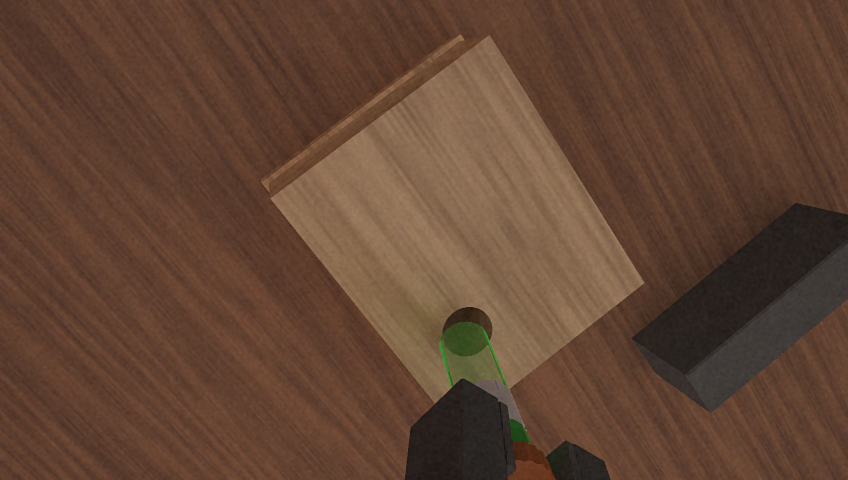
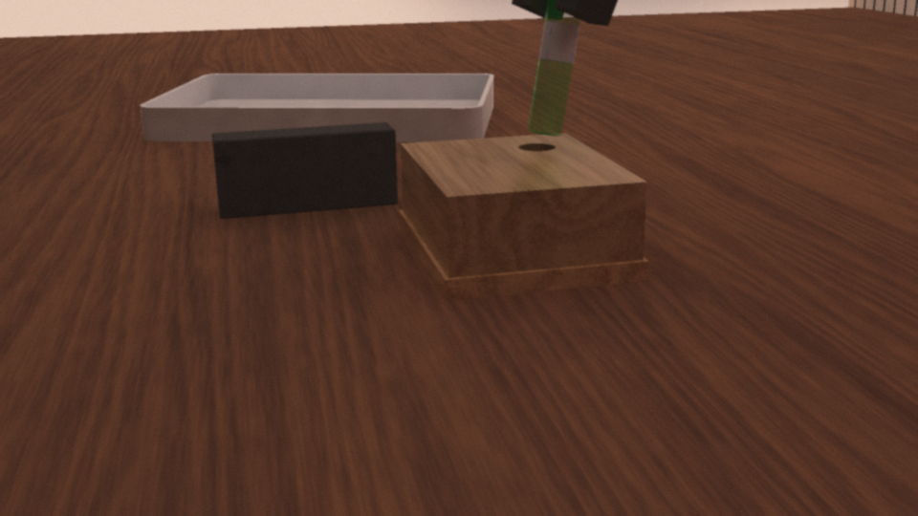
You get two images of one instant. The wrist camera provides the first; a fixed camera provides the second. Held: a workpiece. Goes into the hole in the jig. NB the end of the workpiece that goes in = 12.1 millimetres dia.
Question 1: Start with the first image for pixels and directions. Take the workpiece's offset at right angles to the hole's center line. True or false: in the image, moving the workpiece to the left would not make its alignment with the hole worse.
False
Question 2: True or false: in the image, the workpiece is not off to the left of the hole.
False
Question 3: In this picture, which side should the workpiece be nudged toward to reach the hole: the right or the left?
It should be nudged toward the right.
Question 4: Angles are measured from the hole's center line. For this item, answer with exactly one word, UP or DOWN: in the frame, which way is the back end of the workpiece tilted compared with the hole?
DOWN
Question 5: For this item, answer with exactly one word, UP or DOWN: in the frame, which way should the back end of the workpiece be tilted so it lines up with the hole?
UP
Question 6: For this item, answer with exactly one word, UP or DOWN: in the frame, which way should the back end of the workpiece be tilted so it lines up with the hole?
UP
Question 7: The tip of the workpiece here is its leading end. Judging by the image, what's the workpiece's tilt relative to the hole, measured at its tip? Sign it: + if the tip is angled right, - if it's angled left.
6°
